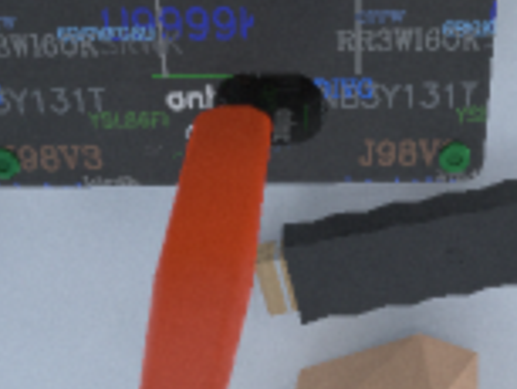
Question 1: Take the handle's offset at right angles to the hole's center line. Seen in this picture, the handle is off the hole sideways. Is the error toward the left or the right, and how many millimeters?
Toward the left, 5 mm
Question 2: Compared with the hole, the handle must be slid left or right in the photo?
Right
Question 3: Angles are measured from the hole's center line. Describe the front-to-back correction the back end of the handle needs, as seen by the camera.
Leaning toward the camera
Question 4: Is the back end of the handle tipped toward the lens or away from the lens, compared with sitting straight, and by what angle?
Away from the lens, 4°
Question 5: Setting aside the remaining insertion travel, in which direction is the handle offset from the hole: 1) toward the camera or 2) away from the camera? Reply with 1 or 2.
2
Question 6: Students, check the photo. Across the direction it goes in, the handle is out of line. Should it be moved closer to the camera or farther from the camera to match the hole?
Closer
